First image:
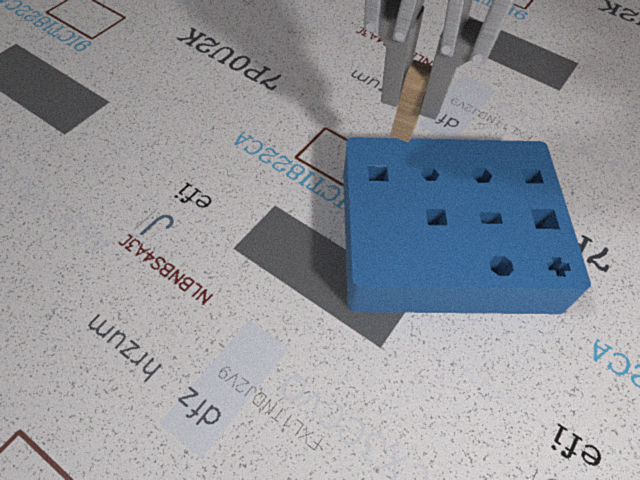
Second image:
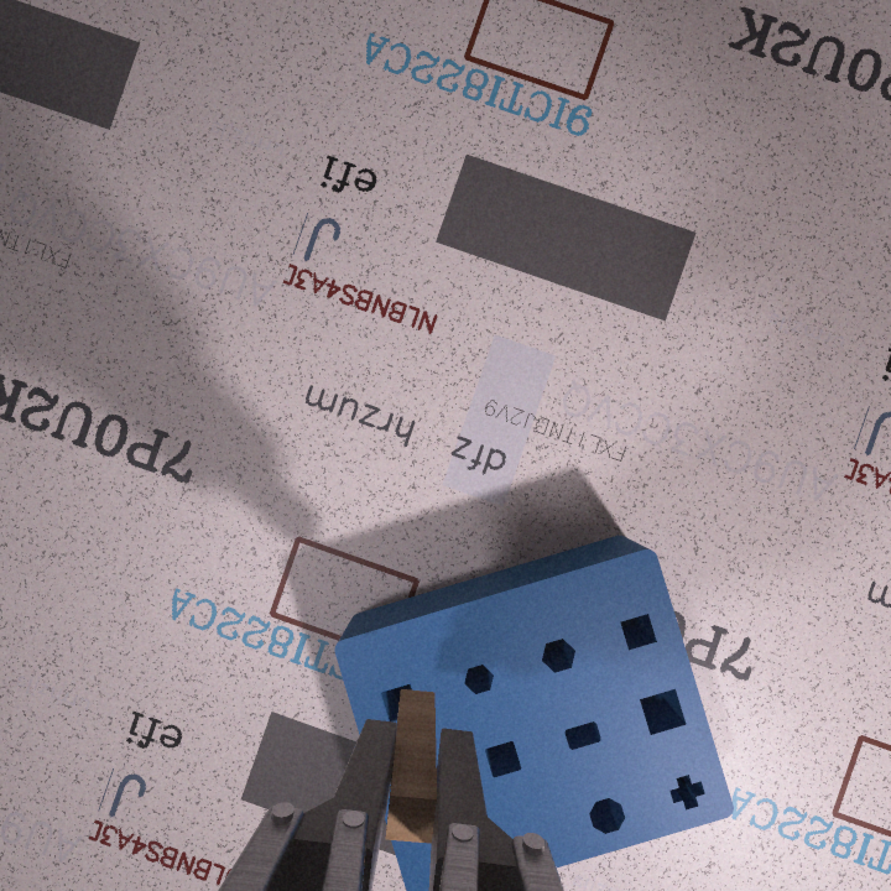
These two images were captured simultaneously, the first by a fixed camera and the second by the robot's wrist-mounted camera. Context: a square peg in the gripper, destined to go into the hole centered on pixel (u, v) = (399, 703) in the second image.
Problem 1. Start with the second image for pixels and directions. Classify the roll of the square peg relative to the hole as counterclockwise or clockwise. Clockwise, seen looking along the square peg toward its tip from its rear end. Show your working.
Across its tip, its midline runs from (399, 705) to (433, 708)
Matched to the hole, that would run from (399, 711) to (432, 701)
So it's rolled about 23° clockwise
So: Clockwise
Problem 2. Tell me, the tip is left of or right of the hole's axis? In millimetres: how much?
6.3 mm right
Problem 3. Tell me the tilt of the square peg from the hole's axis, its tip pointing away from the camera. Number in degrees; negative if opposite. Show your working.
Tip at (416, 706)
50 mm back along its center line: (411, 819)
If it were straight, that would be at (402, 803)
The difference has a component of 14.7 px away from the camera
At about 3.91 px/mm, that's 14.7 / 3.91 = 3.8 mm
Its rear end leans asin(3.8 / 50) = 4° that way, so its tip points toward the camera
So: -4
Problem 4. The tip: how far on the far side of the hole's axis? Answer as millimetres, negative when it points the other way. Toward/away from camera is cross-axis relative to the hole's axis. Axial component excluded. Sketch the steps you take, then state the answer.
The second image: tip at (416, 706), hole at (399, 703)
The first image: tip at (402, 131), hole at (378, 173)
Let g be the gap along the axis, d the offset away from the second image's camera, and s the offset to the right in the second image
s ≈ 6.3 mm
In the second image it looks 0.1 mm out along the axis: 0.44 g + 0.9 d - 0.03 s = 0.1
In the first image it looks 27.2 mm out along the axis: 0.65 g - 0.74 d - 0.19 s = 27.2
Solving: g = 28.3 mm, d = -13.5 mm
So: -13.5
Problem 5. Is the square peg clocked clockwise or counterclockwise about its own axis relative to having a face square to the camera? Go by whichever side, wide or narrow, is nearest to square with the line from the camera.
Clockwise
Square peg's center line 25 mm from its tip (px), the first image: (410, 103)
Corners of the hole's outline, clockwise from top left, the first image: (368, 165), (387, 166), (388, 180), (369, 180)
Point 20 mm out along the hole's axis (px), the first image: (382, 152)
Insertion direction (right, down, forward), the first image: [-0.04, 0.54, 0.84]
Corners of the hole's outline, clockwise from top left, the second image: (380, 692), (409, 684), (418, 713), (389, 721)
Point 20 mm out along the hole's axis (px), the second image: (394, 729)
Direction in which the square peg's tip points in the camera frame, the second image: [-0.03, -0.08, 1.00]
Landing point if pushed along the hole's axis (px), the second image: (420, 672)
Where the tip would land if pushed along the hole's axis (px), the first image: (395, 162)
